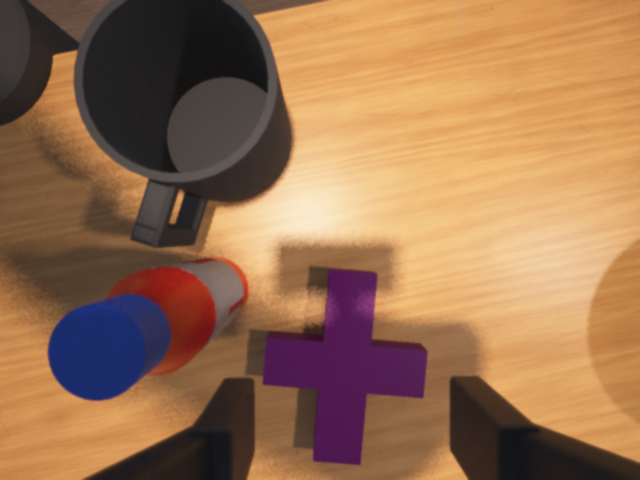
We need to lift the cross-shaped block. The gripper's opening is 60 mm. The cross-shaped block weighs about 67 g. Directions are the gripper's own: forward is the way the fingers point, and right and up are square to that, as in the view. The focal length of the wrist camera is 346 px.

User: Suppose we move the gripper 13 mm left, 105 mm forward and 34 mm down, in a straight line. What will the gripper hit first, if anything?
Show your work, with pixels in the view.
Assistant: Path of the gripper's tip: (352, 415) to (314, 381)
Height above the table: 110 mm to 5 mm
After 102 mm, a finger hits the cross-shaped block at (382, 365).
Answer: The cross-shaped block
